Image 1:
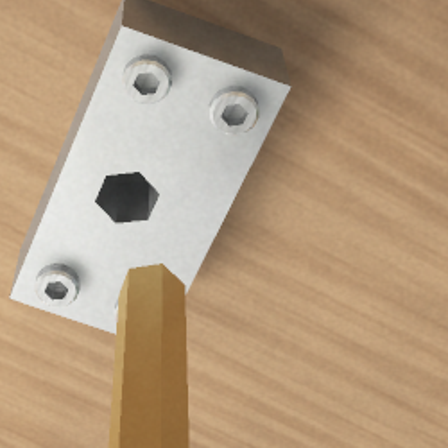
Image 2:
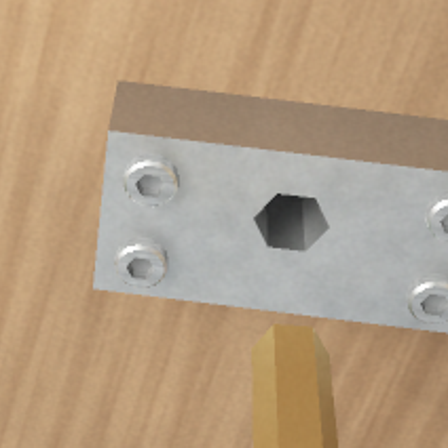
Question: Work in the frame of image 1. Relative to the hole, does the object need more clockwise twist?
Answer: Yes.
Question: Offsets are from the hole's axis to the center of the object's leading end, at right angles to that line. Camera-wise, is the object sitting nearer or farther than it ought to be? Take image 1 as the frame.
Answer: farther
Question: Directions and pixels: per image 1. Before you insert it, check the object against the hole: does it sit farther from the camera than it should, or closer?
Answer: Farther
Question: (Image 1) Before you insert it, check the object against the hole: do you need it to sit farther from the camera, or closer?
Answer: Closer
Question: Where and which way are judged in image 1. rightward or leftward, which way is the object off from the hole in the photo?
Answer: rightward
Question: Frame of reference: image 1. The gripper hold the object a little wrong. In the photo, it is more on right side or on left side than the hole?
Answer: Right side
